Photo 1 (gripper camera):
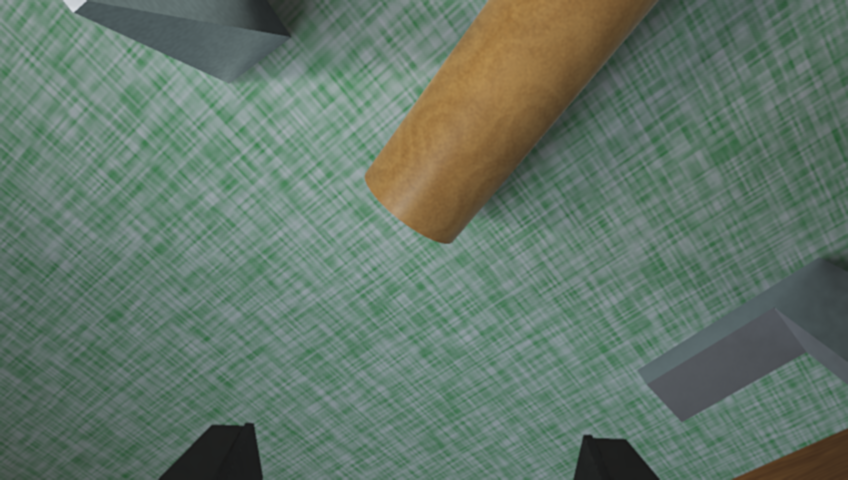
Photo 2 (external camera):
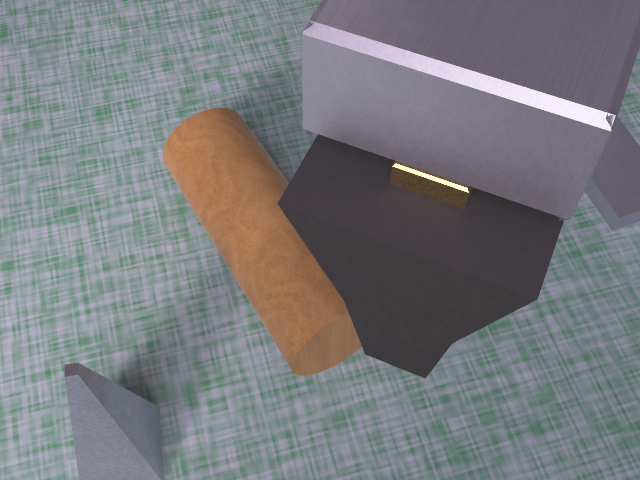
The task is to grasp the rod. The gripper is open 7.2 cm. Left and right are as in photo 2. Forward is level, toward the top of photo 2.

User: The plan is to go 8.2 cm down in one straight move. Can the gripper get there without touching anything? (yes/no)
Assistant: yes
